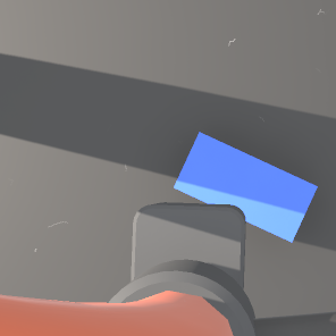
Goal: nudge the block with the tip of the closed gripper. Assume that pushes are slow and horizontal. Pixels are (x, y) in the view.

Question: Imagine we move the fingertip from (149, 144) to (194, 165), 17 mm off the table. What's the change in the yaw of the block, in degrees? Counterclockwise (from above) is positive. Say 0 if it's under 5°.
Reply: 0
